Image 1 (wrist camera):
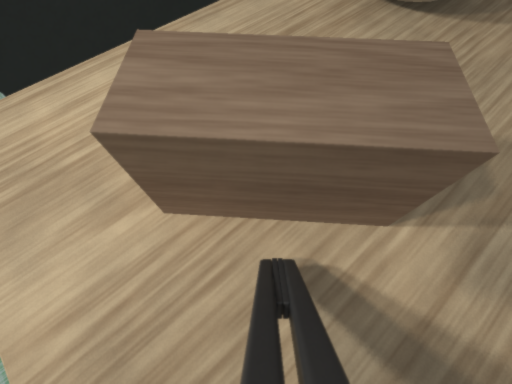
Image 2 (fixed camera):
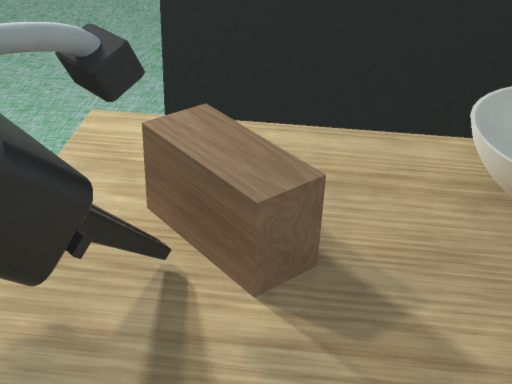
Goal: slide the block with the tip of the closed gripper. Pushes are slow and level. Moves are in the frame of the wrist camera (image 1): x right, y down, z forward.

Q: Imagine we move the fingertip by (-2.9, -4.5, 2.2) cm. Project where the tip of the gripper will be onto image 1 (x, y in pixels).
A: (221, 173)

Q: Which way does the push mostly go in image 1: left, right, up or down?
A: up

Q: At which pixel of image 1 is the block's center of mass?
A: (281, 142)

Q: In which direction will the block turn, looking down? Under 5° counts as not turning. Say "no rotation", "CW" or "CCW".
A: CW

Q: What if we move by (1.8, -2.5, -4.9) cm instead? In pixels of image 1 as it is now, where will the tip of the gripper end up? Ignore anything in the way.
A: (358, 226)
